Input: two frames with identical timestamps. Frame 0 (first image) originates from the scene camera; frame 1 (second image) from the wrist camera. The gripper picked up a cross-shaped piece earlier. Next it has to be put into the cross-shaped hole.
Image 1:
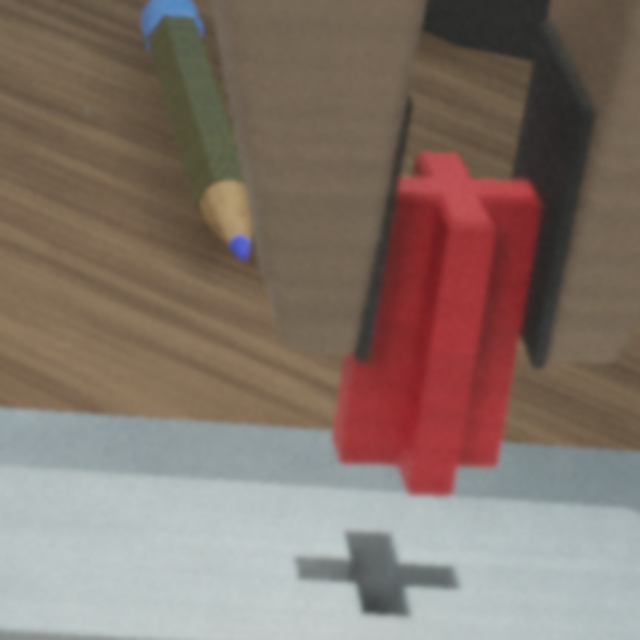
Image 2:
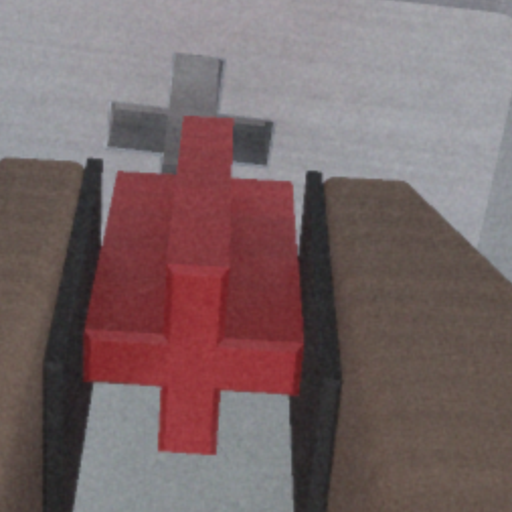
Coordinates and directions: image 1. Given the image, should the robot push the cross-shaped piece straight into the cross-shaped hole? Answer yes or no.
No. Roll the cross-shaped piece 4 degrees clockwise, as seen from its tail end. Move the cross-shaped piece 0.0016 m left. Then guide it straight in.
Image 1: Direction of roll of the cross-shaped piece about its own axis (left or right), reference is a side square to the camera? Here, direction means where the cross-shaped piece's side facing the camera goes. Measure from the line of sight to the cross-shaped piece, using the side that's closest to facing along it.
right
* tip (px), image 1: (413, 457)
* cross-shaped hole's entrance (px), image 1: (377, 571)
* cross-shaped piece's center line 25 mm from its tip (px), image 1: (451, 214)
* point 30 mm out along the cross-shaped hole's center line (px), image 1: (422, 285)
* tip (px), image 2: (203, 196)
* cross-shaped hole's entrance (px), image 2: (189, 135)
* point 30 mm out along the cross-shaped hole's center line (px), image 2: (178, 284)
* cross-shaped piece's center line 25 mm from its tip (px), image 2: (193, 345)
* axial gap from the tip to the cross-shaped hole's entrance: 0.0125 m
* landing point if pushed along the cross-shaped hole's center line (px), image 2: (206, 141)
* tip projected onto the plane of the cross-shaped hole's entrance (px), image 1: (394, 574)
